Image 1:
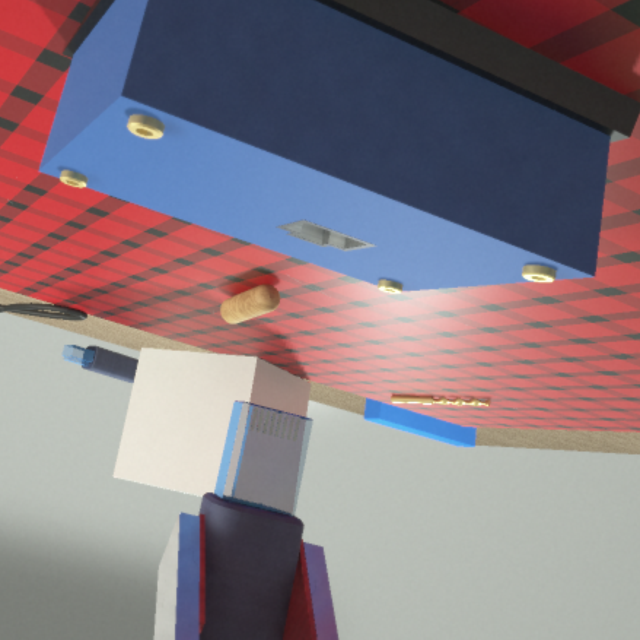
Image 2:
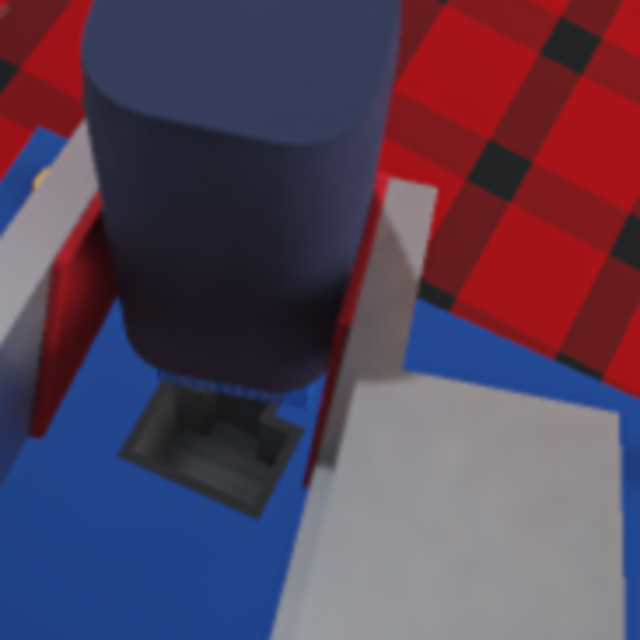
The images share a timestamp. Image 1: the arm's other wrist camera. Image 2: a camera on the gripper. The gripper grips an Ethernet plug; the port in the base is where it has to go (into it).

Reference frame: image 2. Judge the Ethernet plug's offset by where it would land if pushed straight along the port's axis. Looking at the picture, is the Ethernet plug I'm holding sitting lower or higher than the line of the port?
lower
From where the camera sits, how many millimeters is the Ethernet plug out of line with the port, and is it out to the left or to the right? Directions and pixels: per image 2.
3.0 mm, to the right
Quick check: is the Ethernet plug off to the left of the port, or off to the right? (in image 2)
It's off to the right.
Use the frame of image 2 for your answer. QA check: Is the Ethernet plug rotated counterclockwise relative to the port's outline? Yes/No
Yes
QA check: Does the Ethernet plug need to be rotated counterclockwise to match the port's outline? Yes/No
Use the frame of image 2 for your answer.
No
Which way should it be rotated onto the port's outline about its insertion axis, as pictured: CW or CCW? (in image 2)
CW
